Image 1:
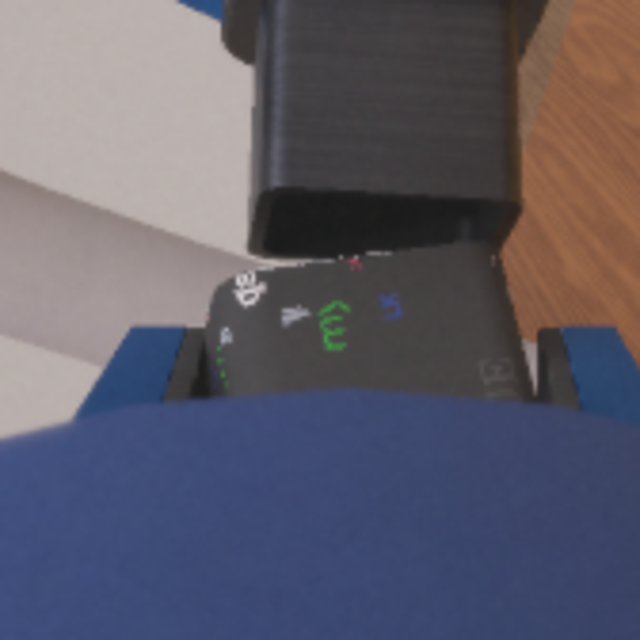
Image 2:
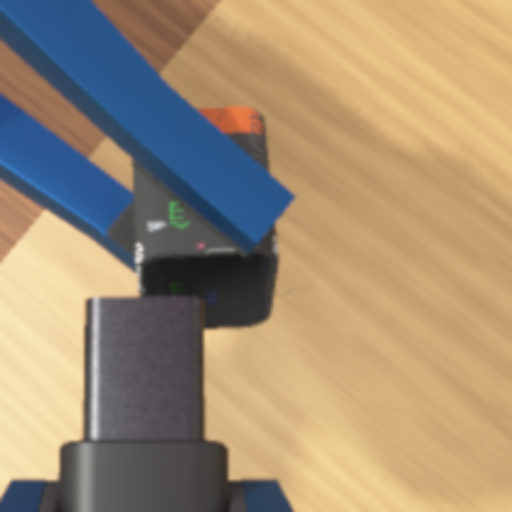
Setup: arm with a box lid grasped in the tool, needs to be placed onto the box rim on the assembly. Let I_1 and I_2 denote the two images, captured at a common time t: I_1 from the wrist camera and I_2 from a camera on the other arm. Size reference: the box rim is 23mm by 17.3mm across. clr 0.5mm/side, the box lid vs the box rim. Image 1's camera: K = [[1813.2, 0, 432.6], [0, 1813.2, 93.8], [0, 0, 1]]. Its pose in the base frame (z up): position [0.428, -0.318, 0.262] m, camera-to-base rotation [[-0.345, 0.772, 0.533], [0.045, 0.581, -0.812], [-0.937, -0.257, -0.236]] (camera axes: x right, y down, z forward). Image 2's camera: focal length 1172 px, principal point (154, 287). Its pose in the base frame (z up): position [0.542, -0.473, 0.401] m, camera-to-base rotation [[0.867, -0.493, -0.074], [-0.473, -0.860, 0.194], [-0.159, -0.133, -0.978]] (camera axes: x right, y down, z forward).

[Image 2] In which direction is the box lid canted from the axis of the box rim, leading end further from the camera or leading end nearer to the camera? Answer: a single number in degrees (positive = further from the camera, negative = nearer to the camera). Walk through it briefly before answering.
Leading end at (207, 293)
10 mm back along its center line: (202, 236)
If it were straight, that would be at (206, 230)
The difference has a component of 4.1 px further from the camera
At about 2.01 px/mm, that's 4.1 / 2.01 = 2.0 mm
Its tail end leans asin(2.0 / 10) = 12° that way, so its leading end points nearer to the camera
Answer: -12

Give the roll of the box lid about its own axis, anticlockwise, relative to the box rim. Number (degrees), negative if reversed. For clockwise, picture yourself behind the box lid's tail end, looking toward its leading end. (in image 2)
-1

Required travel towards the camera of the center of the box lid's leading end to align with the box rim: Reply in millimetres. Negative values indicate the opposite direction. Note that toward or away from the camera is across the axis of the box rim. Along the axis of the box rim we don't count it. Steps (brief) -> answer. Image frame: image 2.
Image 2: leading end at (207, 293), box rim at (144, 315)
Image 1: leading end at (347, 298), box rim at (381, 230)
Let g be the gap along the axis, d the offset away from image 2's camera, and s the offset to the right in image 2
s ≈ 9.5 mm
In image 2 it looks 3.4 mm out along the axis: 0.97 g - 0.24 d + 0.01 s = 3.4
In image 1 it looks -3.1 mm across the axis (right is positive): 0.99 d - 0.16 s = -3.1
Solving: g = 3.0 mm, d = -1.6 mm
Answer: -1.6

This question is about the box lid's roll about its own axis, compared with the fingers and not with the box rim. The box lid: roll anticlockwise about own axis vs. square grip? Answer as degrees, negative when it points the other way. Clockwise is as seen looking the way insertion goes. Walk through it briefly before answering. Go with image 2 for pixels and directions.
Across its leading end, its midline runs from (138, 296) to (275, 290)
Square in the fingers, that would run from (139, 291) to (273, 295)
So it's rolled about 10° clockwise
Answer: -10

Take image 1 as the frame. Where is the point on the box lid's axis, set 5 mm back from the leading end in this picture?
(358, 348)

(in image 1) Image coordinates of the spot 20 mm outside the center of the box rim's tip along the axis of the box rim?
(379, 452)

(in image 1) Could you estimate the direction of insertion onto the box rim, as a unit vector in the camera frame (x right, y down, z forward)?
[-0.01, -0.90, 0.44]

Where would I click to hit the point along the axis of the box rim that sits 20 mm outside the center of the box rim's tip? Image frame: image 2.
(145, 192)

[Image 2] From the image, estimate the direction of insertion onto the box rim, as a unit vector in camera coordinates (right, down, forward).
[0.00, 0.96, -0.27]

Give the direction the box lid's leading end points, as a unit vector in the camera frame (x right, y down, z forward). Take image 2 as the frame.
[0.04, 0.89, -0.46]

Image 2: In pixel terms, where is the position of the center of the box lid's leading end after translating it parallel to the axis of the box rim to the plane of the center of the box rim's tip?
(207, 313)

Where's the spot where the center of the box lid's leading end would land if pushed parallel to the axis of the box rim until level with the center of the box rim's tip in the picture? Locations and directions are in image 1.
(348, 267)

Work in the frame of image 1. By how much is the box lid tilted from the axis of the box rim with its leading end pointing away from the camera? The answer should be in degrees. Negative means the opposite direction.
1
